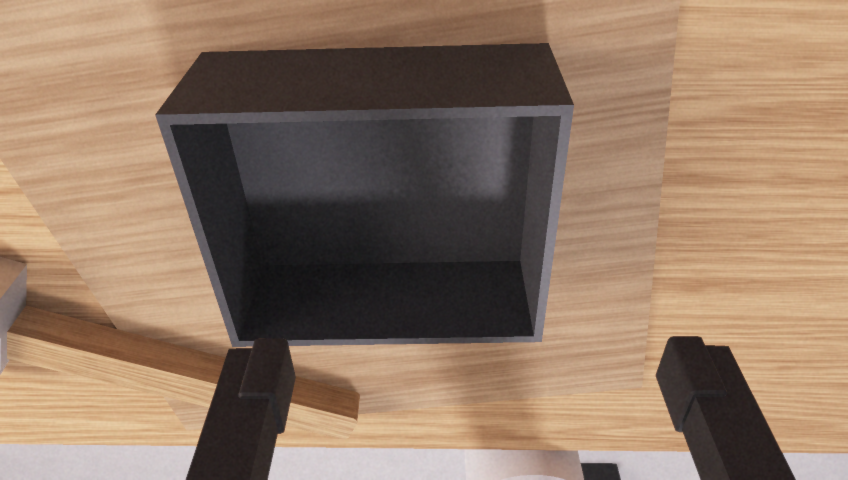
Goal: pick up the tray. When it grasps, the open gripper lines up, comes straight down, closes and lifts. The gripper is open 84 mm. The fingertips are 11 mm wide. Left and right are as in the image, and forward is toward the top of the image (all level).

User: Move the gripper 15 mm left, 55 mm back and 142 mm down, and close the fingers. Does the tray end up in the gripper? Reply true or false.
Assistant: false

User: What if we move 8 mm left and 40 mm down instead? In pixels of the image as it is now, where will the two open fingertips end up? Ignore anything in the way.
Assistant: [286, 248] and [588, 245]

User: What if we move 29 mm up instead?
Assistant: [266, 475] and [705, 473]

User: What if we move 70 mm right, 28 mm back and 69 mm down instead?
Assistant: [539, 257] and [785, 255]
